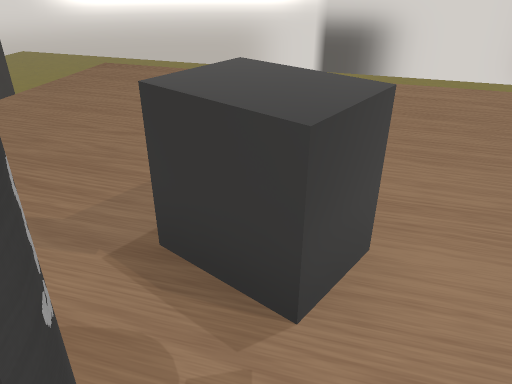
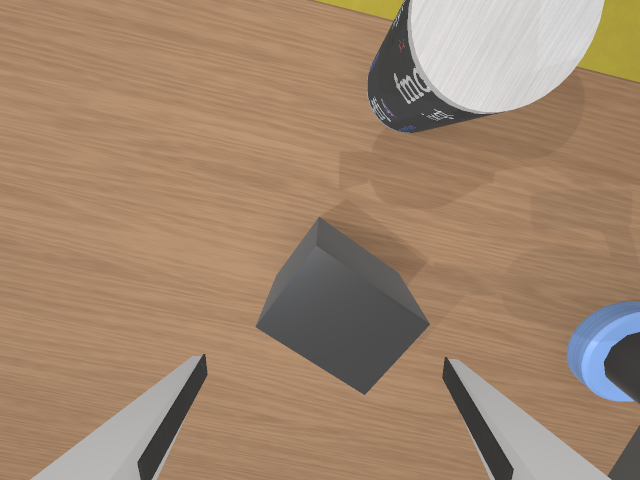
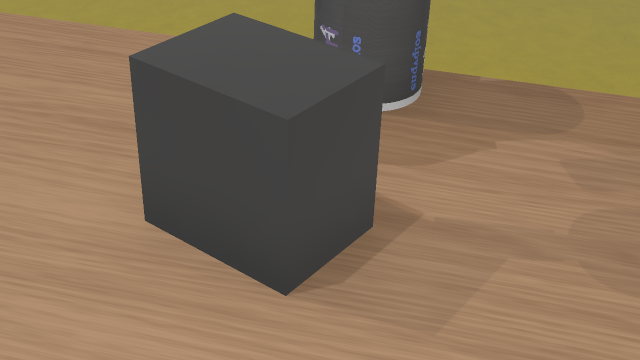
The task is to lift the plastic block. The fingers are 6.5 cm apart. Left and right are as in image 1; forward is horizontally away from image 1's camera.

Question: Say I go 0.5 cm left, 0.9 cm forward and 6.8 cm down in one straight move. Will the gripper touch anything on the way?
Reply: No.
